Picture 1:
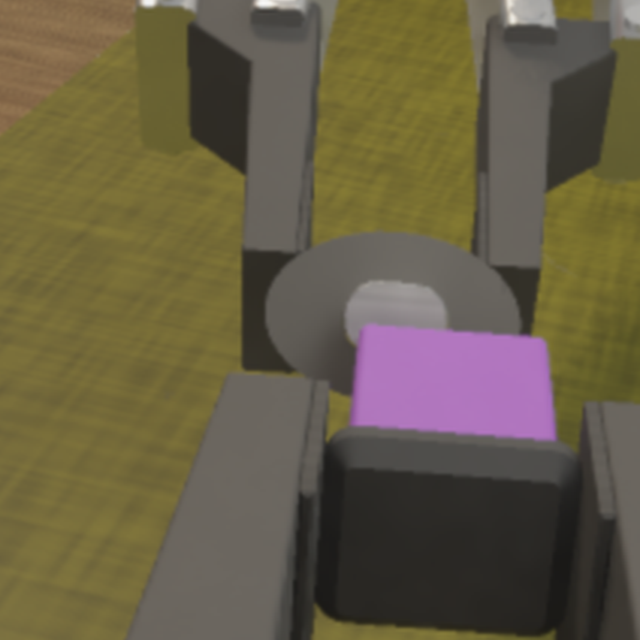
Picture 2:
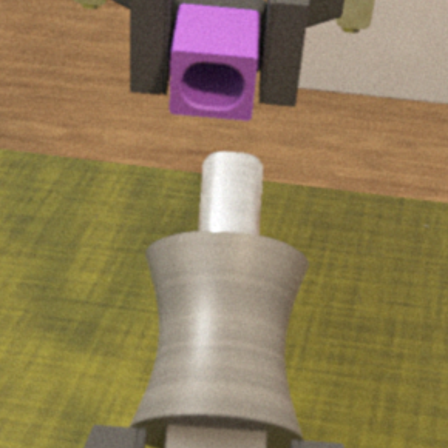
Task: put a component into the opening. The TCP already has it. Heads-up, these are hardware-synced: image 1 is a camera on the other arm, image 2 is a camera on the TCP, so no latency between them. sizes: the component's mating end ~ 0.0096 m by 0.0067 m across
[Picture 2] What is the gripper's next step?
Tilt the component's back end 23 degrees to the near side, pivoting on its leading end. Shift the component 4.5 mm left and 2.5 mm to the near side. Then guide it straight in.
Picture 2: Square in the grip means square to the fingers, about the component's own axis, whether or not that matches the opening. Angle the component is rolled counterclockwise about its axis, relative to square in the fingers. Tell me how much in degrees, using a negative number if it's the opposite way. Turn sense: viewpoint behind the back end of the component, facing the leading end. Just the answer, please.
1
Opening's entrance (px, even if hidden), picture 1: (447, 399)
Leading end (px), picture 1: (395, 320)
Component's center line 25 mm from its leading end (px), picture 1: (392, 317)
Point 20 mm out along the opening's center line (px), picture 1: (447, 303)
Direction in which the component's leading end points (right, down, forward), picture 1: [0.03, 0.04, -1.00]
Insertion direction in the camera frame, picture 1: [-0.01, 0.42, -0.91]
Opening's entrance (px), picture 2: (212, 86)
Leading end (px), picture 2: (233, 164)
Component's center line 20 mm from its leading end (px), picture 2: (226, 271)
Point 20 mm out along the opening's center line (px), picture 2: (206, 144)
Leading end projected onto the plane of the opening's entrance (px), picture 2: (237, 102)
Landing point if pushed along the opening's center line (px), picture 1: (388, 424)
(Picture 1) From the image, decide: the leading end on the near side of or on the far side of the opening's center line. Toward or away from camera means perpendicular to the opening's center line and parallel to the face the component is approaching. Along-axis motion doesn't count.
Far side
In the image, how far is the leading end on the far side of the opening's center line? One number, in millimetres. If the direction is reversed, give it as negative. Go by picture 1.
2.3
